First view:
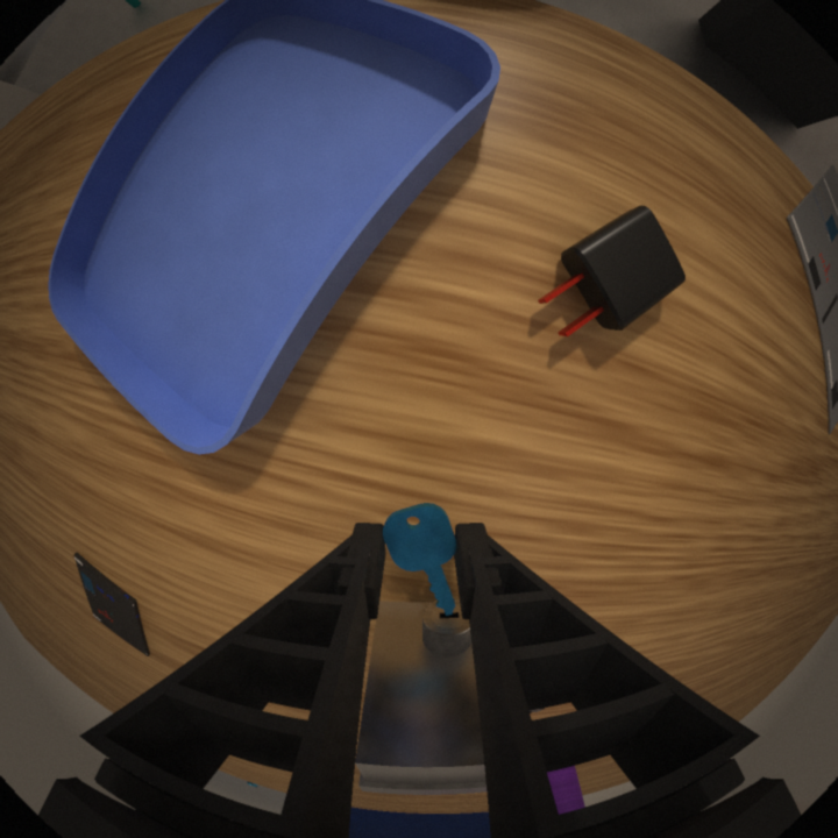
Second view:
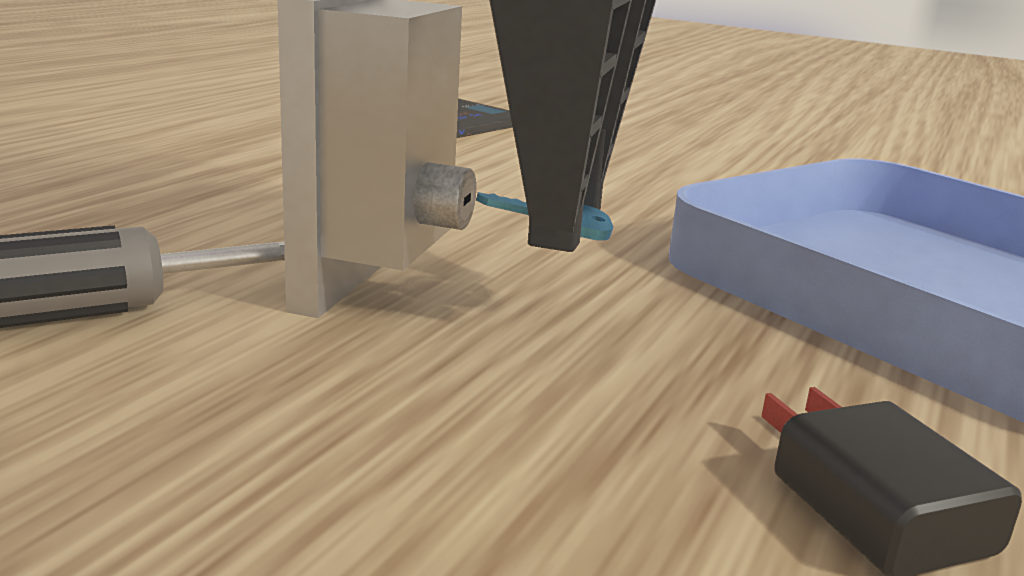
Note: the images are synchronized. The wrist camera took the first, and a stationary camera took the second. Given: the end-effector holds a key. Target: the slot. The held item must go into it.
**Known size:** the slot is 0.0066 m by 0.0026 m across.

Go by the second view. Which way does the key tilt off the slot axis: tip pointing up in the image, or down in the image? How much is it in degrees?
Up, 4°
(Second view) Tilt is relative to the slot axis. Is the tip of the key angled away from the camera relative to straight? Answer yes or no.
no
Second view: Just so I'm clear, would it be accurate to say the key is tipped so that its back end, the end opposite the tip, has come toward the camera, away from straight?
No
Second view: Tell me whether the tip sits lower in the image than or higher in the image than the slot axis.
Higher
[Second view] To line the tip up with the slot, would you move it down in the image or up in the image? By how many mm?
Down, 1.2 mm
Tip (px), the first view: [448, 612]
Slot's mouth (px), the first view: [449, 615]
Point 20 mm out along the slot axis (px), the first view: [452, 573]
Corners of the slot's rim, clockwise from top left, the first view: [439, 612], [458, 612], [459, 618], [439, 618]
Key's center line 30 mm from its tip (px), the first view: [419, 537]
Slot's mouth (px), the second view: [467, 199]
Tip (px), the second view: [476, 196]
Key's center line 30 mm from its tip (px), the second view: [578, 219]
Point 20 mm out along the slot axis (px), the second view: [535, 209]
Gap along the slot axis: 2.8 mm
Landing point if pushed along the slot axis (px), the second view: [467, 195]
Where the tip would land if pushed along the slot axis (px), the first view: [448, 618]
